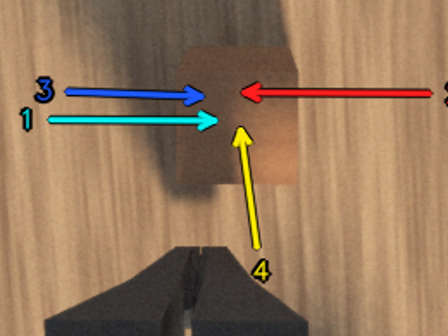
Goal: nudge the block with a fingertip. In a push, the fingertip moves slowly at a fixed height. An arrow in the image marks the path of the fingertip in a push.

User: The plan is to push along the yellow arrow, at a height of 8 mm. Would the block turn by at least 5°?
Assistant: No
